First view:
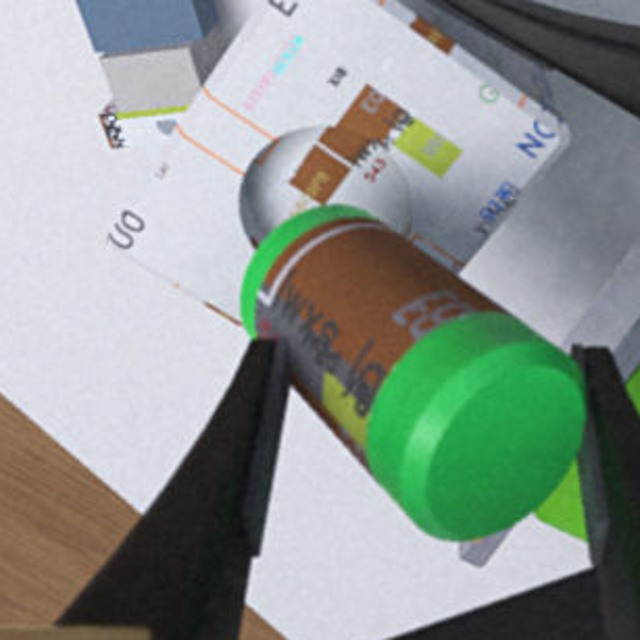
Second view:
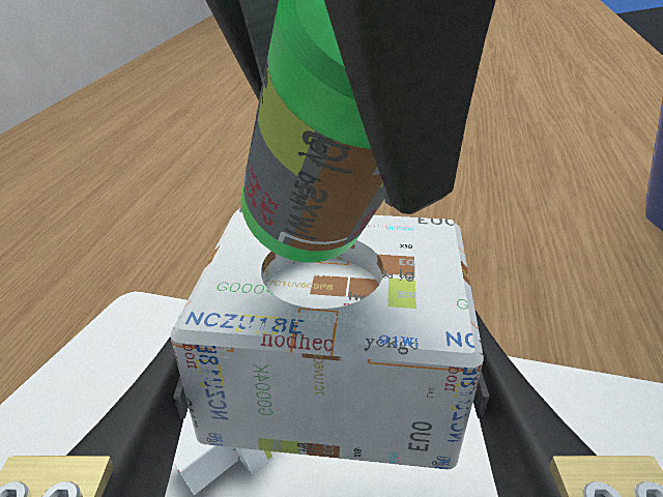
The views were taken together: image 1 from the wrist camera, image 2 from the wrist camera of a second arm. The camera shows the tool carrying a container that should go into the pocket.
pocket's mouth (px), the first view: (325, 208)
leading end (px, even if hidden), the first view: (315, 280)
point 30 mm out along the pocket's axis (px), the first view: (305, 294)
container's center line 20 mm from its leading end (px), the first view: (381, 339)
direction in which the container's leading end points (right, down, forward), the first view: [-0.53, -0.35, 0.77]
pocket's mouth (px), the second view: (322, 267)
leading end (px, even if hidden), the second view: (302, 209)
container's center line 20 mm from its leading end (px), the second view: (325, 154)
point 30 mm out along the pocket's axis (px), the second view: (321, 148)
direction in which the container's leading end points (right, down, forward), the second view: [-0.26, 0.43, 0.87]
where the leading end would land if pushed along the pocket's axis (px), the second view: (304, 273)
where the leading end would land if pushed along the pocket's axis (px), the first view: (326, 234)
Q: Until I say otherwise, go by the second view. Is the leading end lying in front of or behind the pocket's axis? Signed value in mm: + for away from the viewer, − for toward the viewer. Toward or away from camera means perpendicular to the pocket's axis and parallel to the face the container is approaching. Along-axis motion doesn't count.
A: -2.0
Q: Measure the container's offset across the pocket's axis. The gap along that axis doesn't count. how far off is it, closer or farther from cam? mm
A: closer, 2.0 mm
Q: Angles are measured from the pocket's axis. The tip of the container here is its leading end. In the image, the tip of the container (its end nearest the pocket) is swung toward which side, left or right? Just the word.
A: left
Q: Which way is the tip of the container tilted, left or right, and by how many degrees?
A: Left, 14 degrees
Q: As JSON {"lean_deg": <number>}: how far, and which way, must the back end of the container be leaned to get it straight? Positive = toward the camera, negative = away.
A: {"lean_deg": -29}
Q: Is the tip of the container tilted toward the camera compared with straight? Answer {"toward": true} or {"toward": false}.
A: {"toward": false}
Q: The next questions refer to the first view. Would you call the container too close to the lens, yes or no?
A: No
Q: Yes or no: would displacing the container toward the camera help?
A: Yes
